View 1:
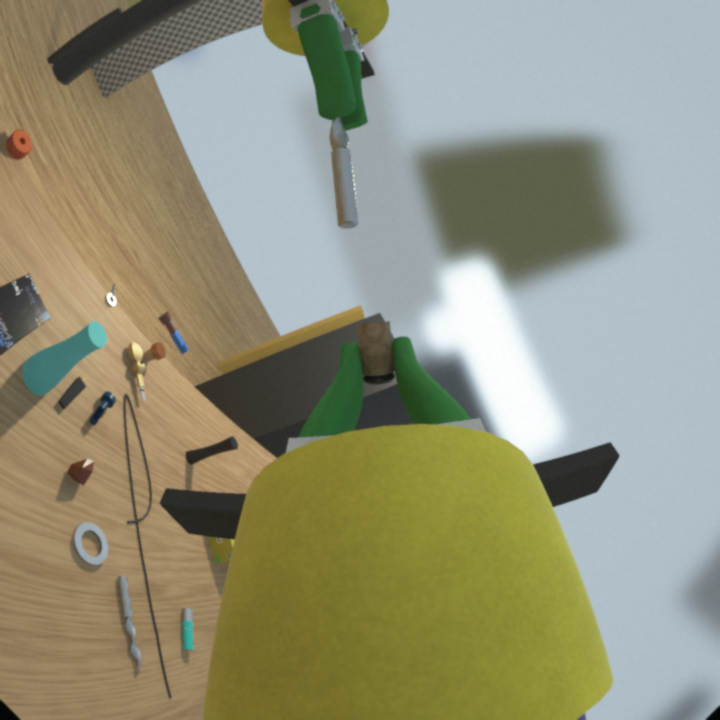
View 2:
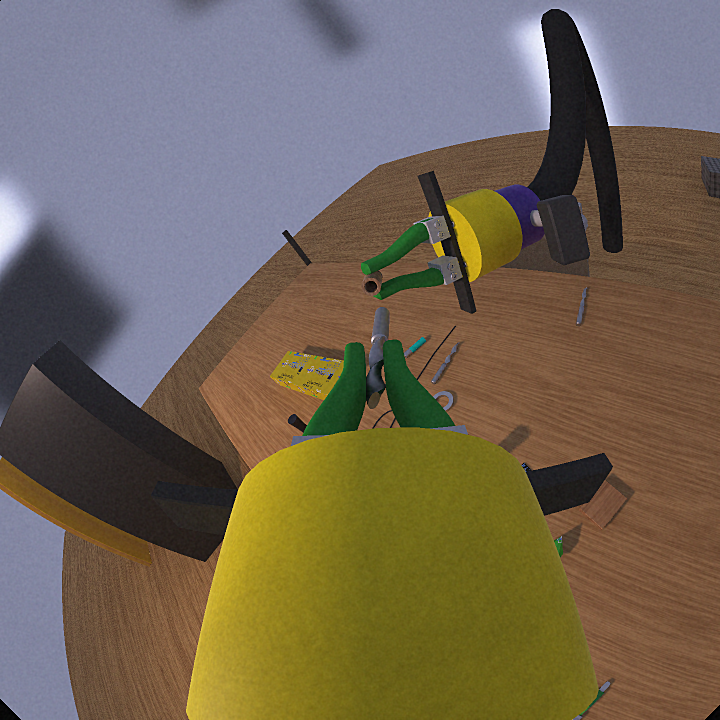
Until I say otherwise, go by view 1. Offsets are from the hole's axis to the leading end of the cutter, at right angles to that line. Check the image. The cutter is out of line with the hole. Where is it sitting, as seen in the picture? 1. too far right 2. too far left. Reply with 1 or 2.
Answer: 2

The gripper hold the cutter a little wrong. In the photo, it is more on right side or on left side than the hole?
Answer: Left side

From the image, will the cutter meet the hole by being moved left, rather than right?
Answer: No

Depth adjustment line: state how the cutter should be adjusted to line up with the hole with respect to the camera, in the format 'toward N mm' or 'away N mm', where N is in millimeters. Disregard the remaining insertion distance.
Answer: away 7.9 mm

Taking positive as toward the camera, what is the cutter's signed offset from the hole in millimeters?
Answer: +7.9 mm

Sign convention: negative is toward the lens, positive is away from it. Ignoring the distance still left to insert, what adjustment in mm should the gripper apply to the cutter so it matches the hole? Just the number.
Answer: 7.9
